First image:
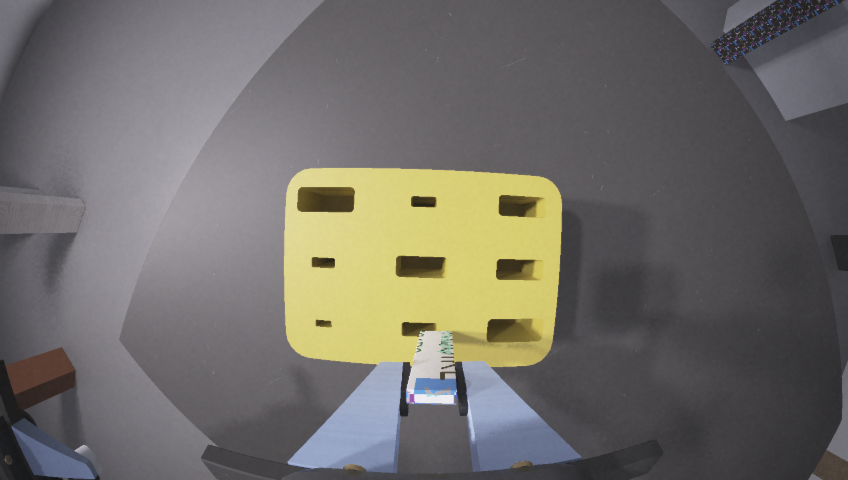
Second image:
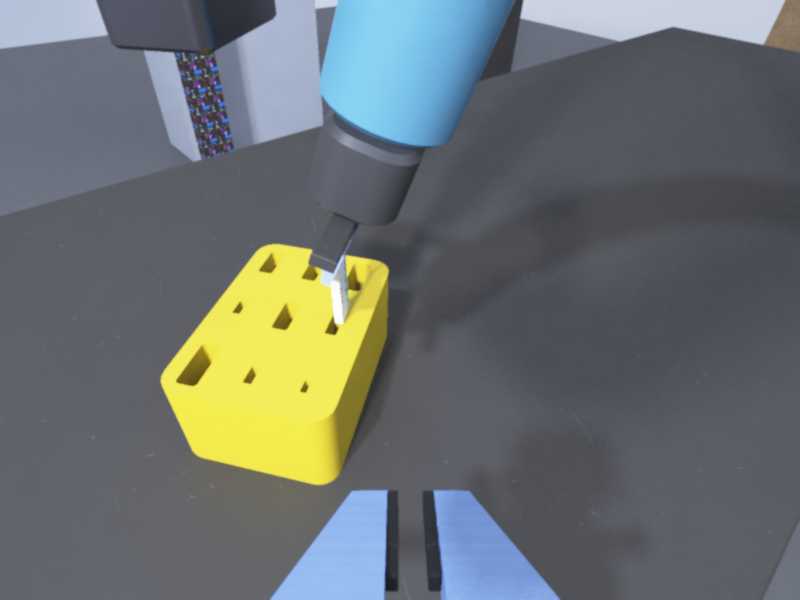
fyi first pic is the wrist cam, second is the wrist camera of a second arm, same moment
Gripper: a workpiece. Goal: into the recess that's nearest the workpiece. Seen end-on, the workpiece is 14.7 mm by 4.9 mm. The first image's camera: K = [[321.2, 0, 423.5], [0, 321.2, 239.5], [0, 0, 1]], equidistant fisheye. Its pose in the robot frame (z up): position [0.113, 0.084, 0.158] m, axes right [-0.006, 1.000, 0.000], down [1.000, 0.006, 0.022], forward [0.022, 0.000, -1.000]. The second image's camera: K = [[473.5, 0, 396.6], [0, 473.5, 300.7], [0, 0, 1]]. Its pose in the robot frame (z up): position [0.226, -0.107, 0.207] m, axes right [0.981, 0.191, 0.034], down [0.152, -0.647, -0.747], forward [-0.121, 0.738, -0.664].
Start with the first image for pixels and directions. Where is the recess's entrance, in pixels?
(419, 329)

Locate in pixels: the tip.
(436, 335)

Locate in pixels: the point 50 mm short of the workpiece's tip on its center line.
(432, 382)

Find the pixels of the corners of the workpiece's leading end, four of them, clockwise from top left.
(421, 331), (451, 331), (450, 339), (421, 339)

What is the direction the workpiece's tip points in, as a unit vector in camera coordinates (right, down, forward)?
[0.06, -0.02, 1.00]

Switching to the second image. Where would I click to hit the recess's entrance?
(334, 324)

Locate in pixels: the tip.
(342, 315)

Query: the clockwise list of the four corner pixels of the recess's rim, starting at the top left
(333, 313), (344, 316), (335, 335), (323, 333)

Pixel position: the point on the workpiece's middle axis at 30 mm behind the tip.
(339, 278)

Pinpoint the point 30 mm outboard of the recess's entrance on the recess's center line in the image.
(331, 285)

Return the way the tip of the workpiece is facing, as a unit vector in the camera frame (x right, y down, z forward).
[-0.02, 0.71, 0.71]

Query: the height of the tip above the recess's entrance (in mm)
1 mm

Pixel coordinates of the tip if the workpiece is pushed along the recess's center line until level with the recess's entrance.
(342, 316)

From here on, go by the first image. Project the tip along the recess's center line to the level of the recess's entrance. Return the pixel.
(436, 335)

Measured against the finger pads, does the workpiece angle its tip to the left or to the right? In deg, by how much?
Right, 3°

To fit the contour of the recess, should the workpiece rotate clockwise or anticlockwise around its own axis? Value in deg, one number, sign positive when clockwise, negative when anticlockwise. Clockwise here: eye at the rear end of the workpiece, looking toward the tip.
2

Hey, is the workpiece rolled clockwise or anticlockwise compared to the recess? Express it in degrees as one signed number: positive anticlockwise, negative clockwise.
2

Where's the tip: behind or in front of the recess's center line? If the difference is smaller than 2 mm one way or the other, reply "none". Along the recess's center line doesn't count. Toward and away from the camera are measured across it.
Behind

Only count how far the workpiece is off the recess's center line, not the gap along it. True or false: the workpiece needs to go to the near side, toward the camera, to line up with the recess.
True

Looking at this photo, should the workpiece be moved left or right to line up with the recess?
It should be moved left.

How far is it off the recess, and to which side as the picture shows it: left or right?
8 mm to the right

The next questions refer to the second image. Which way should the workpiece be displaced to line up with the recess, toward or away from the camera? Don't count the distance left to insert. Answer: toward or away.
toward
